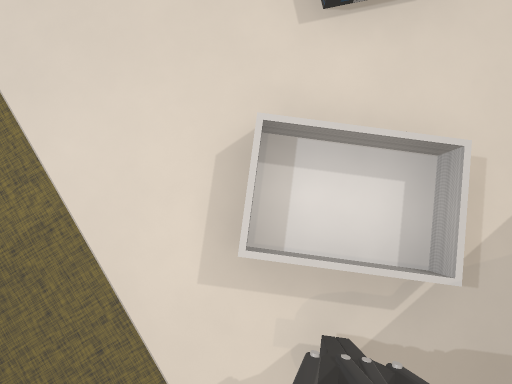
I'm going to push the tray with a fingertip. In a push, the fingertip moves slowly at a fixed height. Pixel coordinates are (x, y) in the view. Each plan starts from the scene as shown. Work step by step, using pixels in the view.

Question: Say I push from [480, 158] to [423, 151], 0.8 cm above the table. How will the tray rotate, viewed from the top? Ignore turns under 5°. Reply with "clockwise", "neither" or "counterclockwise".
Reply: Center of mass: [346, 199]
Looking along the push, its line passes 3.8 cm right of the center of mass.
Pushing on the right turns it counterclockwise.
Answer: counterclockwise

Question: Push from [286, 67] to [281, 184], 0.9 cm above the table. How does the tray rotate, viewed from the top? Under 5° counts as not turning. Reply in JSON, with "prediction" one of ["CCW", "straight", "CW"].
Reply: Center of mass: [346, 199]
Looking along the push, its line passes 4.2 cm right of the center of mass.
Pushing on the right turns it counterclockwise.
Answer: {"prediction": "CCW"}

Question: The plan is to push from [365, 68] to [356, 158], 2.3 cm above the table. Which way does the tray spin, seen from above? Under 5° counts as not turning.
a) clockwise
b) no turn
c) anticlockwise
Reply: Center of mass: [346, 199]
Looking along the push, its line passes 0.1 cm right of the center of mass.
That leaves almost no lever to turn it.
Answer: b

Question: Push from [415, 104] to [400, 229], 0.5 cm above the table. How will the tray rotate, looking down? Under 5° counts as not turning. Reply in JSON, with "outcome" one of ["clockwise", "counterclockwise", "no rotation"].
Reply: Center of mass: [346, 199]
Looking along the push, its line passes 3.9 cm left of the center of mass.
Pushing on the left turns it clockwise.
Answer: {"outcome": "clockwise"}

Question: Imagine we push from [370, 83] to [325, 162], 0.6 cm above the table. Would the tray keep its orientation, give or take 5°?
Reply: Center of mass: [346, 199]
Looking along the push, its line passes 2.3 cm right of the center of mass.
Pushing on the right turns it counterclockwise.
Answer: No
